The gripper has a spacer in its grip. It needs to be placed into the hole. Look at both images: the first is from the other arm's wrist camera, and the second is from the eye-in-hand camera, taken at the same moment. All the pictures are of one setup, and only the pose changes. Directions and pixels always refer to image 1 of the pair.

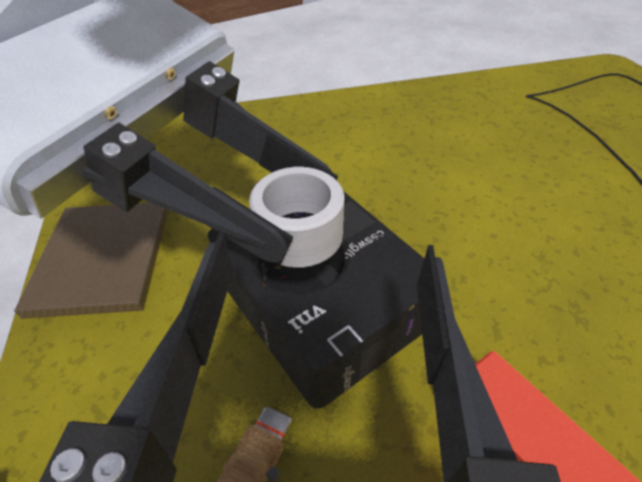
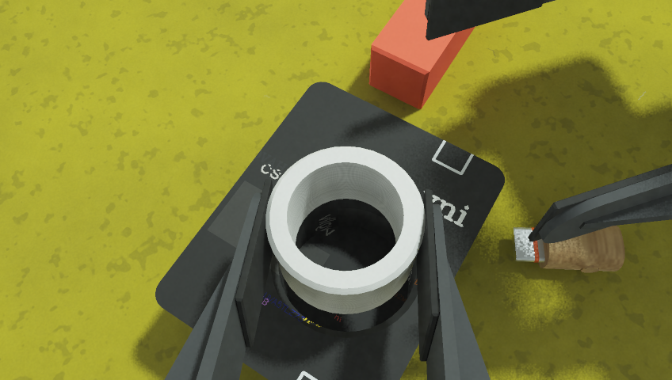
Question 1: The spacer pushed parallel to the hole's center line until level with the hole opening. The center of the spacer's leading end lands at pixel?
(300, 253)

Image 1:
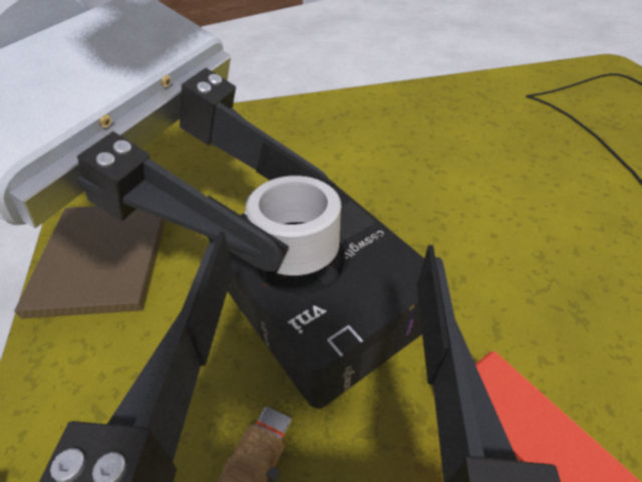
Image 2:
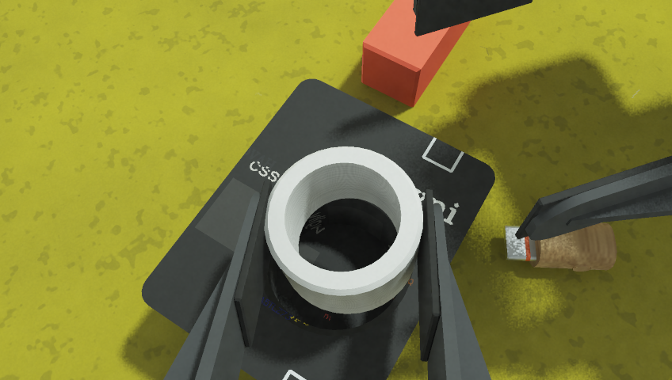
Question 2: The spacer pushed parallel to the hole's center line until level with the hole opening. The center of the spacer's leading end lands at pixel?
(297, 259)

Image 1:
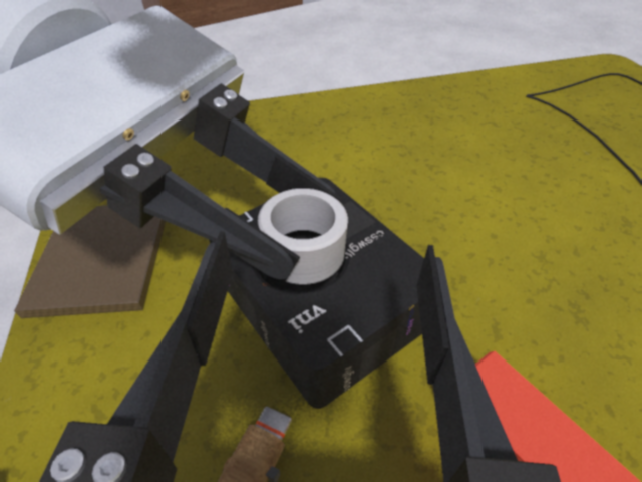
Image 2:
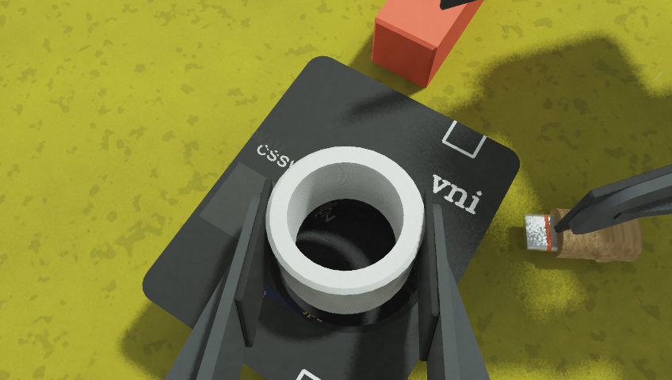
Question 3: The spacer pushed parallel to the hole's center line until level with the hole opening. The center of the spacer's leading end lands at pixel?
(303, 252)

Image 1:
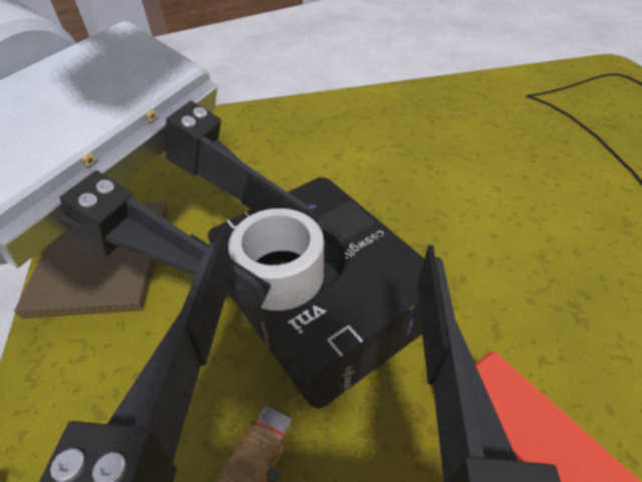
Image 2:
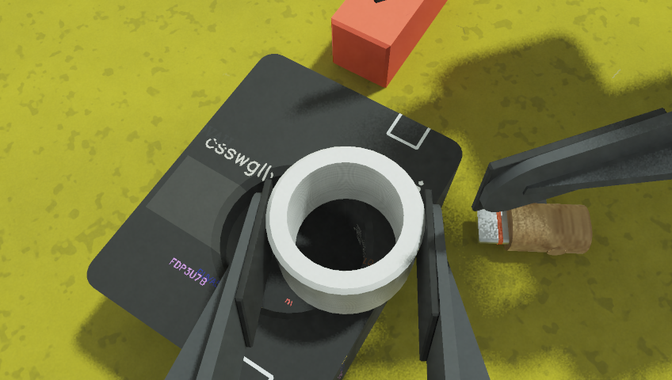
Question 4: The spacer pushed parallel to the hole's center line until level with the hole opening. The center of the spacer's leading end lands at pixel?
(280, 276)
